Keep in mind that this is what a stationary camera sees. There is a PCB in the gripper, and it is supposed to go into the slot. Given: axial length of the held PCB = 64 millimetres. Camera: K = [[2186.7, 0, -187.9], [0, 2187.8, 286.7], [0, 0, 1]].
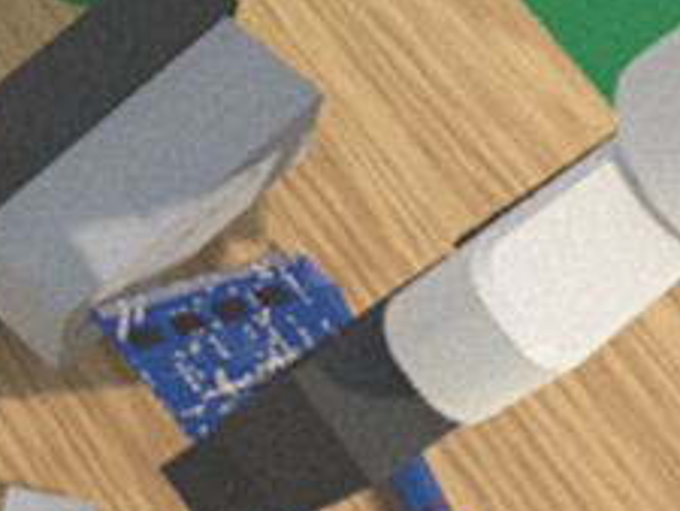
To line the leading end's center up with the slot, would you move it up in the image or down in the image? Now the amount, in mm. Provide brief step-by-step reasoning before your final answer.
Leading end at [188, 280], slot at [168, 251]
Gap along the axis ≈ 8.6 mm
Pushed straight in, it lands at [162, 258]
Its miss has a component of 8.8 px down in the image
Scale that way ≈ 4.03 px/mm
Offset = 8.8 / 4.03 = 2.2 mm
Final answer: 2.2 mm up
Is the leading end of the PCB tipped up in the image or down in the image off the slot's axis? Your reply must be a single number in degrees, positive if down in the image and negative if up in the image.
-8
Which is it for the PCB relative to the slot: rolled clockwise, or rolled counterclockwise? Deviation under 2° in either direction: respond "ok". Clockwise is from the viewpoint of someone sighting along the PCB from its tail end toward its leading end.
clockwise
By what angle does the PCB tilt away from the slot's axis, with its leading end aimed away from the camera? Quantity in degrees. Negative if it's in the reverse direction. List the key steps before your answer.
If it were straight, the PCB would be seen about 76° from end-on
It's seen about 66° from end-on
Its tail end leans 76 - 66 = 10° towards the camera, so its leading end points away from the camera
Final answer: +10
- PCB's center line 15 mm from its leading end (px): [224, 323]
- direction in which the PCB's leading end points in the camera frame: [-0.50, -0.71, 0.49]
